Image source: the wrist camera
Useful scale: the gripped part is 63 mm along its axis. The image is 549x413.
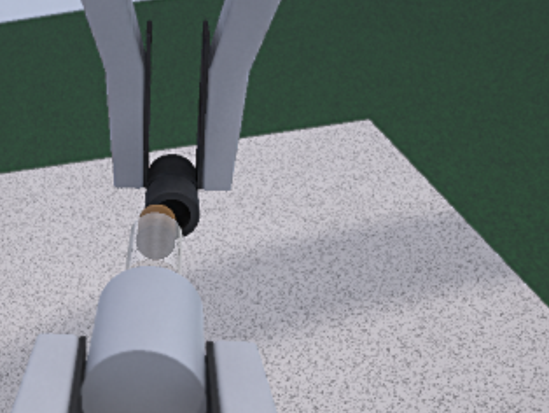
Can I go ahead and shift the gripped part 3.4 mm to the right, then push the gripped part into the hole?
Yes. It's already straight, so go ahead.

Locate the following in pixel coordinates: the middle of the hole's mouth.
(172, 215)

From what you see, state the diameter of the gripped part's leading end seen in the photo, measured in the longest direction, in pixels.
35

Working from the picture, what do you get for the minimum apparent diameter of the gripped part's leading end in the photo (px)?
31

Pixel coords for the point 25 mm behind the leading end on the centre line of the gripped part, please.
(152, 275)

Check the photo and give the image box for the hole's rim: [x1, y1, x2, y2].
[153, 199, 190, 232]

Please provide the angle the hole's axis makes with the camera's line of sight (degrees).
27

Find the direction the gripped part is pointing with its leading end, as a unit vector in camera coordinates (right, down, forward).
[0.13, -0.40, 0.91]

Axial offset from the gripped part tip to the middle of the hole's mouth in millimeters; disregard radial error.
2.6 mm

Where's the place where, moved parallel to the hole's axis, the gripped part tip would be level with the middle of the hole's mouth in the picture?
(157, 215)
